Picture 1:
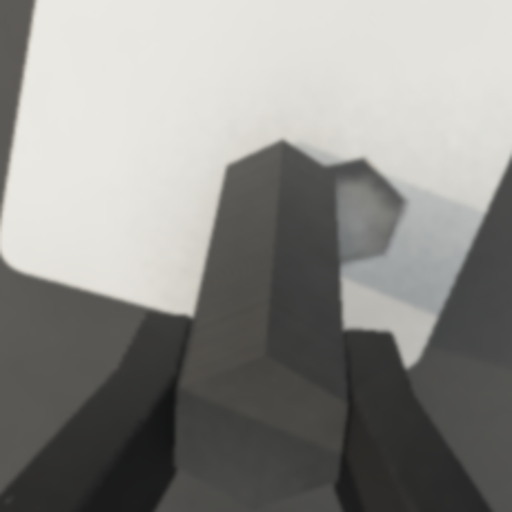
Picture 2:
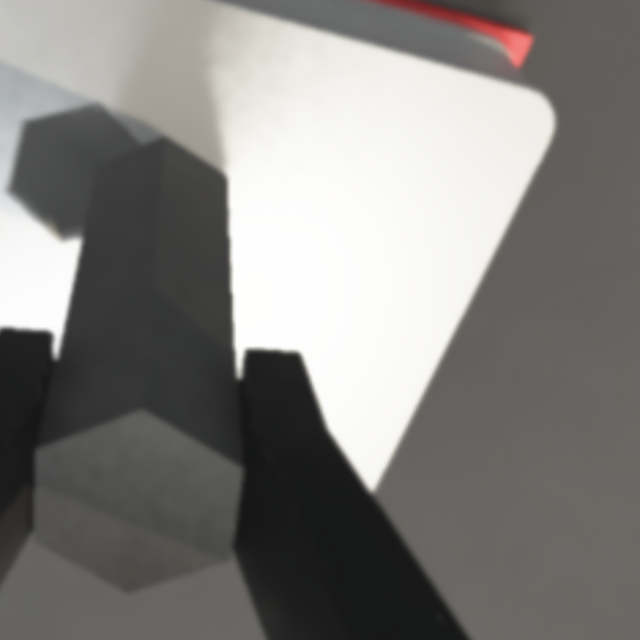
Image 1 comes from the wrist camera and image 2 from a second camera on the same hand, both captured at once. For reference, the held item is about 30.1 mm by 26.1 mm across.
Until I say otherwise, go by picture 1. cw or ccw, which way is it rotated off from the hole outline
ccw

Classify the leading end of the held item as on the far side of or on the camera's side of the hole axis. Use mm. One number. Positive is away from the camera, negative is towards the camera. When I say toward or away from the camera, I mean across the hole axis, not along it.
-6.0

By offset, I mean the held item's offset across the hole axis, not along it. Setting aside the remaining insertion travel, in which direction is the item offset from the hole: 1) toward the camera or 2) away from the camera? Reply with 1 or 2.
1

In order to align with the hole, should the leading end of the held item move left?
no

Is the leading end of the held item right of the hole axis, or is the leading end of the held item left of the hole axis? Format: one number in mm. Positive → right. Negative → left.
-16.0

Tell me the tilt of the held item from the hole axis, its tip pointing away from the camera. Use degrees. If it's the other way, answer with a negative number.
0
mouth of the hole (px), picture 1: (343, 216)
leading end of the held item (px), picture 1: (278, 197)
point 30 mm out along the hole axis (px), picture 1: (347, 271)
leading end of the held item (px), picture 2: (159, 206)
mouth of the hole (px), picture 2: (79, 174)
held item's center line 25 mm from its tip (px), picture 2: (154, 261)
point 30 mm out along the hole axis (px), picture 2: (64, 238)
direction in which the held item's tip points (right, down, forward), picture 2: [0.12, -0.49, 0.86]
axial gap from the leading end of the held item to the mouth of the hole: 2.4 mm
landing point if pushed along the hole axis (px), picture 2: (159, 201)
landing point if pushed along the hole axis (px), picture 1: (278, 194)
